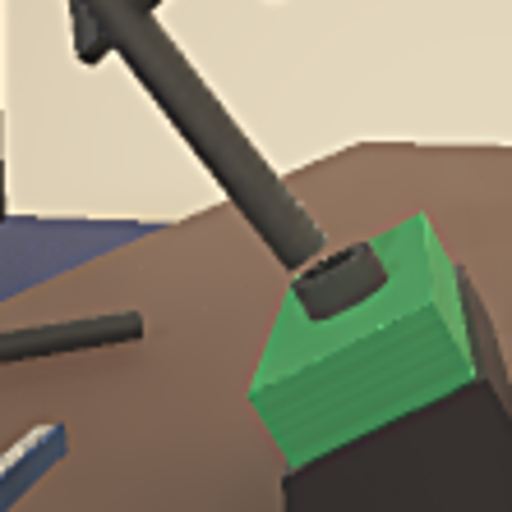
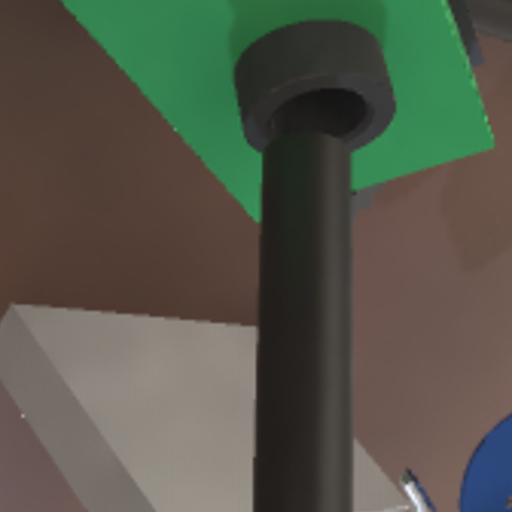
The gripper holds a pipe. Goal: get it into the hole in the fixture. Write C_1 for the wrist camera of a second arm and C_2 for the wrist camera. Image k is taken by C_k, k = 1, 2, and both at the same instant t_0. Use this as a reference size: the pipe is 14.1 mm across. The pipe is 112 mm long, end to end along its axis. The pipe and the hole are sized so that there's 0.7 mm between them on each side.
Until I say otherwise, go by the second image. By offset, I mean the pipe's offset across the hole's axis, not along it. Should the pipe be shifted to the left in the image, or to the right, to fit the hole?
It should be shifted to the right.
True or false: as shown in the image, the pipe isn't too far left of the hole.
False
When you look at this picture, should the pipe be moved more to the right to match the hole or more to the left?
right
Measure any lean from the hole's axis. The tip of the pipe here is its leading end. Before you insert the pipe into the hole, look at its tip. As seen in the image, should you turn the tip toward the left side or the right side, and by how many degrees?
The left side, 10 degrees
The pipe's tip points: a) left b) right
b
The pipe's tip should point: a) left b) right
a
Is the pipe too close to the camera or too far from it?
Too far
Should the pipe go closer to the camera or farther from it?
Closer
